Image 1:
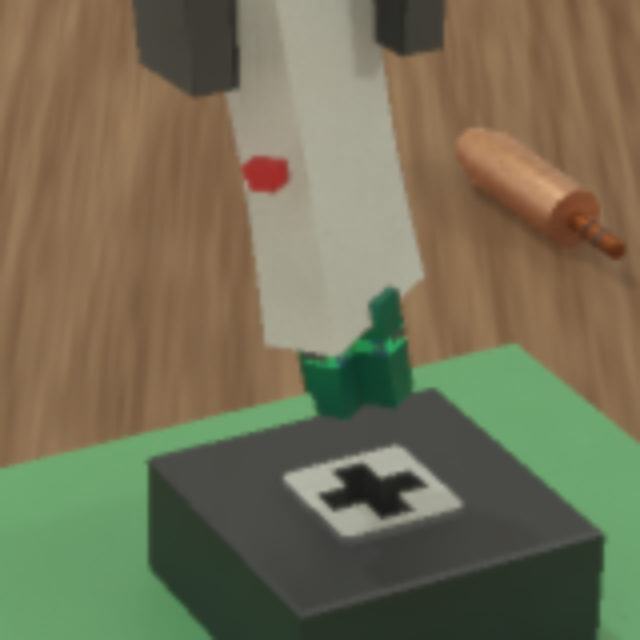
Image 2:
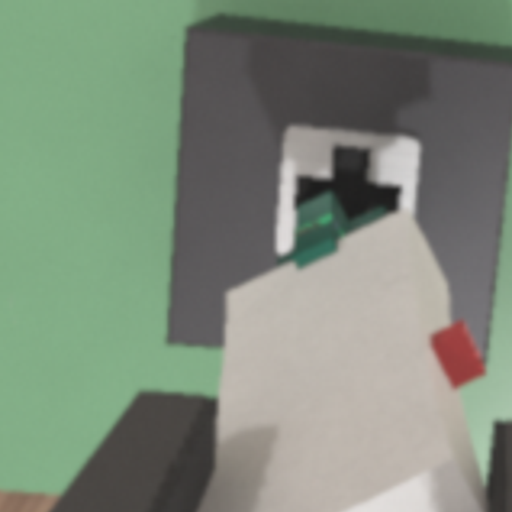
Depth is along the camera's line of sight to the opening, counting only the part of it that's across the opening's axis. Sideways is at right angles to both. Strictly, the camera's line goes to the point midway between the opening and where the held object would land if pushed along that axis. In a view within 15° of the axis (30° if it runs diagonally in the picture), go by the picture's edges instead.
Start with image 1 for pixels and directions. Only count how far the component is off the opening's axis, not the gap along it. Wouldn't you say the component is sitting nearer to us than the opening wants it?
No

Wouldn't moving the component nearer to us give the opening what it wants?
Yes

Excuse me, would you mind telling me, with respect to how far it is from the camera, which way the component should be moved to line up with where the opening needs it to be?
Nearer the camera

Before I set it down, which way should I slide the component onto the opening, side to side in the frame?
Right

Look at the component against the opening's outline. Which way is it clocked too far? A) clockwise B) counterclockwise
B

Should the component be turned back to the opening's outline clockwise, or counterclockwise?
clockwise

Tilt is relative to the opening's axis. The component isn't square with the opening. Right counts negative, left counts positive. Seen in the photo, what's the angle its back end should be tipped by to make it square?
-10°
